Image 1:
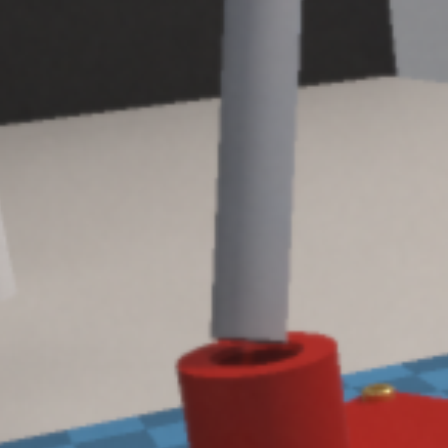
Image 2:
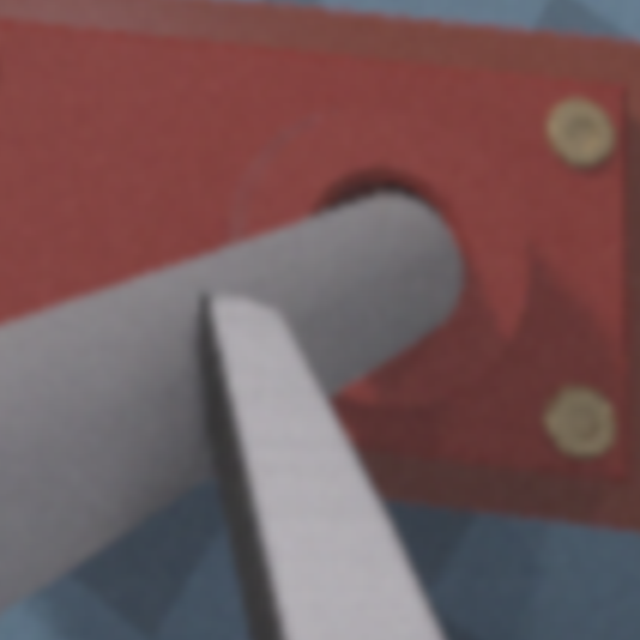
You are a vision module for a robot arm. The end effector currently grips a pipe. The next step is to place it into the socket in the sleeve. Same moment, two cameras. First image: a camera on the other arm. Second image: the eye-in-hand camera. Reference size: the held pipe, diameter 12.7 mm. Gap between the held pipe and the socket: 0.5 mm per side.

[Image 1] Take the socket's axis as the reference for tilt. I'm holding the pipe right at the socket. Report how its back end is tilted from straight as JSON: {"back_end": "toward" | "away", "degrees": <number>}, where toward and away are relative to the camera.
{"back_end": "away", "degrees": 17}
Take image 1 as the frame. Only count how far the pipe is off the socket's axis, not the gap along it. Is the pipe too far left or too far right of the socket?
left
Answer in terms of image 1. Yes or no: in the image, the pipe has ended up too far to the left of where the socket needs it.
Yes
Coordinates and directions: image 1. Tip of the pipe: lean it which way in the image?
Right
